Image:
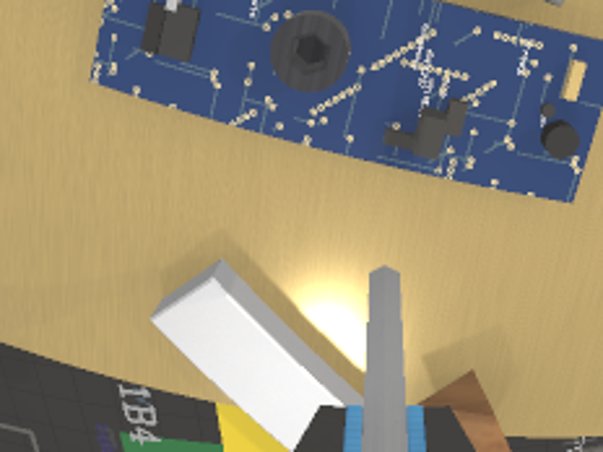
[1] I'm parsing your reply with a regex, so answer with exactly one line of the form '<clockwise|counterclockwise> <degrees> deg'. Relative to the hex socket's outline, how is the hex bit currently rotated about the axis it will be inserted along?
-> counterclockwise 14 deg

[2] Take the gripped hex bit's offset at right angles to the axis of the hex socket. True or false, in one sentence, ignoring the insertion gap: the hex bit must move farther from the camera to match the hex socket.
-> False, it must not move farther from the camera.

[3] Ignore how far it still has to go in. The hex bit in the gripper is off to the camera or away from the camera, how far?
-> Away from the camera, 37.3 mm.

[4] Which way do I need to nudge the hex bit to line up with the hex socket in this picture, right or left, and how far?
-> Left, 20.7 mm

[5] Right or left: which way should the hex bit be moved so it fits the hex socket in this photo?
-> left

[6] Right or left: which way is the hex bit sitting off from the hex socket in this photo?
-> right
